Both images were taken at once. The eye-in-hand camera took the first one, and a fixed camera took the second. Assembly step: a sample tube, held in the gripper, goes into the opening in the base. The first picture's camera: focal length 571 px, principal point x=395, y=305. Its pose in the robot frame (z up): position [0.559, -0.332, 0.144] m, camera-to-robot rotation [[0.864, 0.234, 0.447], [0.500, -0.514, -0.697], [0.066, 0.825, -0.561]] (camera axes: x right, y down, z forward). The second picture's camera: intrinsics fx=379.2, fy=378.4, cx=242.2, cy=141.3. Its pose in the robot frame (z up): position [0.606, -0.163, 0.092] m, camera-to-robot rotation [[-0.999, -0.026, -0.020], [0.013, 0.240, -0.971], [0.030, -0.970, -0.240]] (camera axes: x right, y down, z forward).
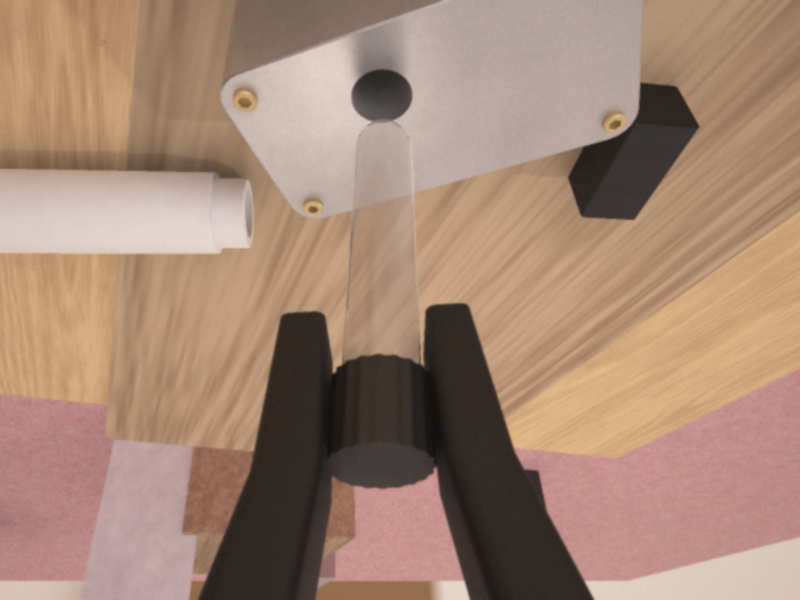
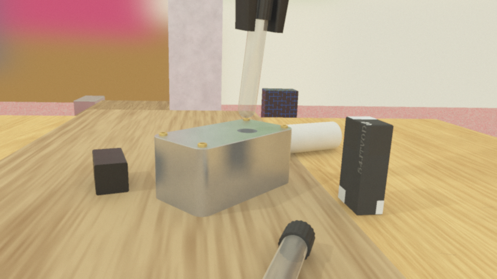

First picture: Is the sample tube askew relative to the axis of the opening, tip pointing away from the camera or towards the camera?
Away
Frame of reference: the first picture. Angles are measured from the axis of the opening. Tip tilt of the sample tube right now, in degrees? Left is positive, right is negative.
-3°
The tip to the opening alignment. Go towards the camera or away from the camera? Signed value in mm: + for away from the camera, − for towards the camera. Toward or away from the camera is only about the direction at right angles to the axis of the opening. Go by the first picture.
-2.5
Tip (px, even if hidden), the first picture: x=384, y=132
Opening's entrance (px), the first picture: x=381, y=97
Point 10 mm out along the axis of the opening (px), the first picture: x=384, y=128
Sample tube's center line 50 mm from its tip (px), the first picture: x=381, y=331
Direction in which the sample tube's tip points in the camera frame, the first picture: [-0.01, -0.77, 0.63]
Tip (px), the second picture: x=245, y=117
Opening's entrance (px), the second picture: x=247, y=130
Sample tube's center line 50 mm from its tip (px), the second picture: x=256, y=34
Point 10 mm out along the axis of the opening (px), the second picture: x=247, y=114
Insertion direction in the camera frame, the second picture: [-0.03, 0.97, 0.24]
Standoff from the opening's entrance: 8.1 mm
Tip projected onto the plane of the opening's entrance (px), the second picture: x=245, y=129
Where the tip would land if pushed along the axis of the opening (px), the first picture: x=381, y=107
